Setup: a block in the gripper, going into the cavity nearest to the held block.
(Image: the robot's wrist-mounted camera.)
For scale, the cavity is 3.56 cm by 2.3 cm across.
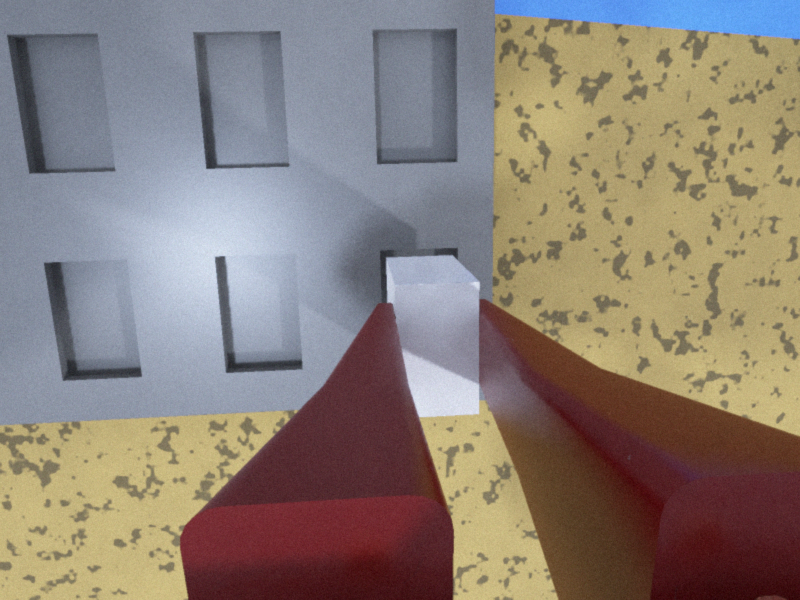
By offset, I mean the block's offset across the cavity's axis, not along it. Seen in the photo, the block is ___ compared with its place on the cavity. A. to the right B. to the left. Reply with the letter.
B
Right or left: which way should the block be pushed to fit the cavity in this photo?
It should be pushed to the right.
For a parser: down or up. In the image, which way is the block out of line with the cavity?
up
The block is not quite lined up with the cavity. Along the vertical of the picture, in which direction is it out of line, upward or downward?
Upward
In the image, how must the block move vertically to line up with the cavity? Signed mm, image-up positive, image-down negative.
-1.7 mm
